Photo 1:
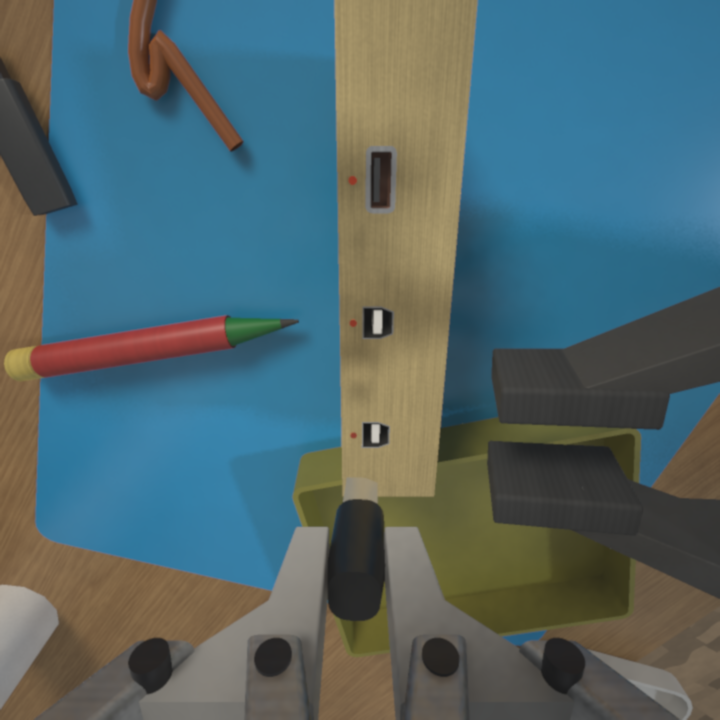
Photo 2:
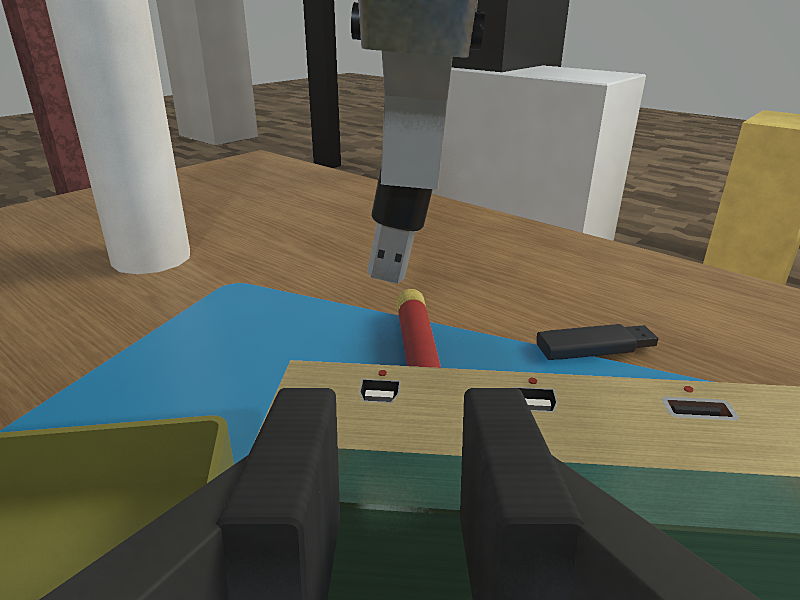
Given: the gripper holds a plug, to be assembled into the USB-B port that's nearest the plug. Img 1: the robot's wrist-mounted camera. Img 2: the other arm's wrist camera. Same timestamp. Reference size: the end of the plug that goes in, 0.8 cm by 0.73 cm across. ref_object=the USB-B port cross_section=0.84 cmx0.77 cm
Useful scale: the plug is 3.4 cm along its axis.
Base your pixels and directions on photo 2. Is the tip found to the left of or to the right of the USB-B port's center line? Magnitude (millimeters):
1.6 mm right
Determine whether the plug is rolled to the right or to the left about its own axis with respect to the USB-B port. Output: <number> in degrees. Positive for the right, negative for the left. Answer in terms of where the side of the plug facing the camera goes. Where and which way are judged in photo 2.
0
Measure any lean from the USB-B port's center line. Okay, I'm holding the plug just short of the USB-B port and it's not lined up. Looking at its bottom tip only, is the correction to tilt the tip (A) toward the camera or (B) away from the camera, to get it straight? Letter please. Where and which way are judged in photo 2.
B
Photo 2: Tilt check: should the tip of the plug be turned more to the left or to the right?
right
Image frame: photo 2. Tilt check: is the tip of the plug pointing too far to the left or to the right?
left
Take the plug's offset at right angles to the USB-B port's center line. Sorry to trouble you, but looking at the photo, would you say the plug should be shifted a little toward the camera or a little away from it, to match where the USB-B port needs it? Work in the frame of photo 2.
toward
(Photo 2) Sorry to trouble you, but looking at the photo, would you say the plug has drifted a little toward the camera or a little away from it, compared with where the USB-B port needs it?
away
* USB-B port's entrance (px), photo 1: (375, 435)
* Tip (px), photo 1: (362, 492)
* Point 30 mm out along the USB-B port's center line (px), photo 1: (381, 504)
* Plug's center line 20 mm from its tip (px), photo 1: (358, 544)
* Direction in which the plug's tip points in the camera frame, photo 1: [0.05, -0.19, 0.98]
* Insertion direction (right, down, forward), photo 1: [0.00, -0.38, 0.92]
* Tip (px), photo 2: (385, 274)
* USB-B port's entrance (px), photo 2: (379, 390)
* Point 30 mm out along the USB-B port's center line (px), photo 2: (377, 270)
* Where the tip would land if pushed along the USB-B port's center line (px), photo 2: (386, 379)
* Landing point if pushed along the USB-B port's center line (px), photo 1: (361, 431)
